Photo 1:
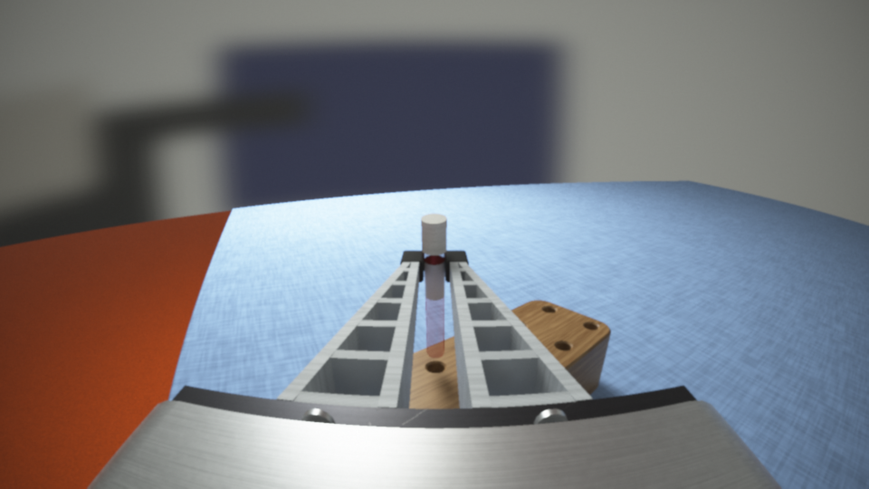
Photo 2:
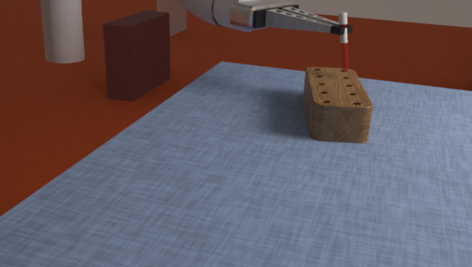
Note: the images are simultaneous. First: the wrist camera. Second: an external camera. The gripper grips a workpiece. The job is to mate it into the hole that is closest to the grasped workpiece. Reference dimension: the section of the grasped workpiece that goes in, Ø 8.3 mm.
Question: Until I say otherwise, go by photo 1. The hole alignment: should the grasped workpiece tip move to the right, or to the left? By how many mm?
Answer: 0.1 mm right

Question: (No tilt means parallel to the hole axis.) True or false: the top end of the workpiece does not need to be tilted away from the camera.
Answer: False

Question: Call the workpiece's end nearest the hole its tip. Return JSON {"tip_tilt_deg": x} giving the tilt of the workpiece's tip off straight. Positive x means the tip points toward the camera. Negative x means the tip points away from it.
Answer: {"tip_tilt_deg": -11}

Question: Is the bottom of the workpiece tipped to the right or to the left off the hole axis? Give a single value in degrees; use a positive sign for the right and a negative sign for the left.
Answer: 1

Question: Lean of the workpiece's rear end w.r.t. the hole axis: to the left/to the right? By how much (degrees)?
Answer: 1 degree left

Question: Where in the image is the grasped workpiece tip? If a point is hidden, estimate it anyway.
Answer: (435, 352)

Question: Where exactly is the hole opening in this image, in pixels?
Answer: (435, 366)

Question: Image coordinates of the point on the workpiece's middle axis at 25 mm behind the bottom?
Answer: (435, 312)

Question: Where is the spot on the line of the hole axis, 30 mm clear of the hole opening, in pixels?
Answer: (435, 313)

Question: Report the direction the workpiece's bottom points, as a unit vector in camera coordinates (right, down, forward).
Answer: [0.01, 0.89, 0.47]

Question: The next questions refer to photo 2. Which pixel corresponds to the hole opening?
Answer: (344, 77)

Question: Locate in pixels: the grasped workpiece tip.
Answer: (345, 71)

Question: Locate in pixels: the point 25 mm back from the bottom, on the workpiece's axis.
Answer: (344, 50)

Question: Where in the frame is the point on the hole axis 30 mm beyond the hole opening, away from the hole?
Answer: (347, 53)

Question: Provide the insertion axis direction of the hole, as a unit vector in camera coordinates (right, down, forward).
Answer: [-0.04, 0.92, 0.38]

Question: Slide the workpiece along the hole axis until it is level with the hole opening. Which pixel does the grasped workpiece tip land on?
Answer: (344, 77)

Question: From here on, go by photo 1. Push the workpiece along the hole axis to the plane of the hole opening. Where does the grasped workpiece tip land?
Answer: (435, 366)

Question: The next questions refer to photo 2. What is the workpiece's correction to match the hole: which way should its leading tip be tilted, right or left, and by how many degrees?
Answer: Left, 9 degrees
